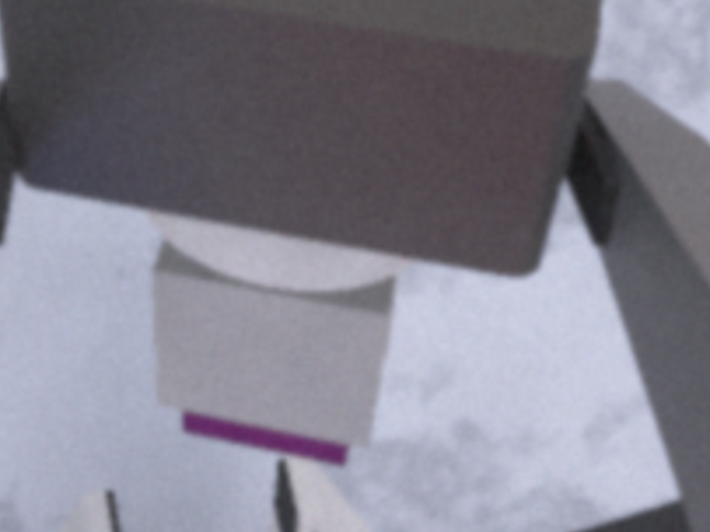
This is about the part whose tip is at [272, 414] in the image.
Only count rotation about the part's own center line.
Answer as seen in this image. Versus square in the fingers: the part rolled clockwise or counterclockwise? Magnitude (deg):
14.5 degrees clockwise

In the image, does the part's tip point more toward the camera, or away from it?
Away

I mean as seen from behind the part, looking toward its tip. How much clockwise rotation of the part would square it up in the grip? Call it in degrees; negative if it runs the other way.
-14.5

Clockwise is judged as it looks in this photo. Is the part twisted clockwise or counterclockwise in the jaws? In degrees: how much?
14.5 degrees clockwise
